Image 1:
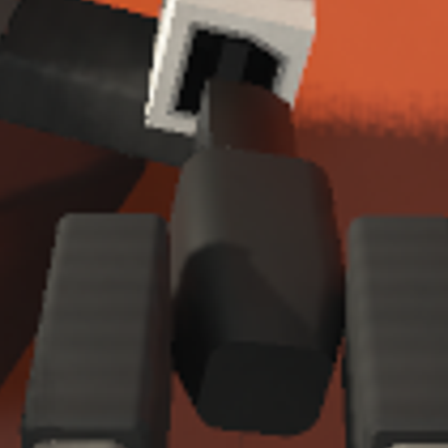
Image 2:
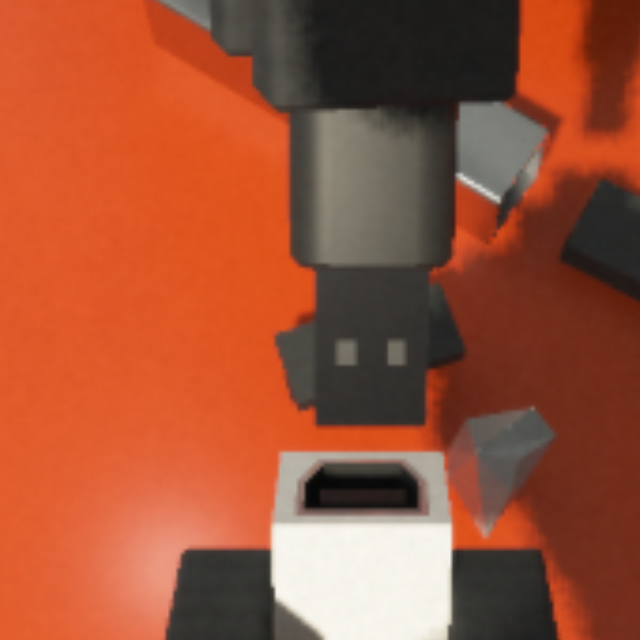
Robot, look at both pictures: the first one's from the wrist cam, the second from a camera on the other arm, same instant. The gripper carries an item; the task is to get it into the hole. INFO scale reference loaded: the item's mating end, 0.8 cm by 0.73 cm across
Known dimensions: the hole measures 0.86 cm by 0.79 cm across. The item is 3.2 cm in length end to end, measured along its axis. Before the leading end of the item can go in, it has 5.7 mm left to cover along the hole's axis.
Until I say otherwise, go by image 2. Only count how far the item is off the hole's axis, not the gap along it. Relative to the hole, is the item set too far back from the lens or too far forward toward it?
Too far back from the lens, 1.2 mm.
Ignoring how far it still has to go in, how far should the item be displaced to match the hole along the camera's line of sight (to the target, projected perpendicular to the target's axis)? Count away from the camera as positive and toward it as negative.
-1.2 mm
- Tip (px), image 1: (240, 121)
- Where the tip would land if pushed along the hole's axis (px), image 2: (368, 479)
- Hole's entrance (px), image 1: (228, 79)
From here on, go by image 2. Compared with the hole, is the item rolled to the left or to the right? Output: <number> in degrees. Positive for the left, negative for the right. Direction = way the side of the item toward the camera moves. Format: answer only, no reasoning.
-2
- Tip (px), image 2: (368, 411)
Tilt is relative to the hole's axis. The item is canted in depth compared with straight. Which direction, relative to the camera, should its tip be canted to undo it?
Away from the camera
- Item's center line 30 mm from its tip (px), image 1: (262, 367)
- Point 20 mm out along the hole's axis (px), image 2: (362, 229)
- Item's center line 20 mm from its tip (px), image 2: (371, 139)
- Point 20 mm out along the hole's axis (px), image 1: (223, 214)
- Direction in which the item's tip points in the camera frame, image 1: [-0.06, -0.57, 0.82]
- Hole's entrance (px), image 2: (362, 486)
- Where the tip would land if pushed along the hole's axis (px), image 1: (241, 86)
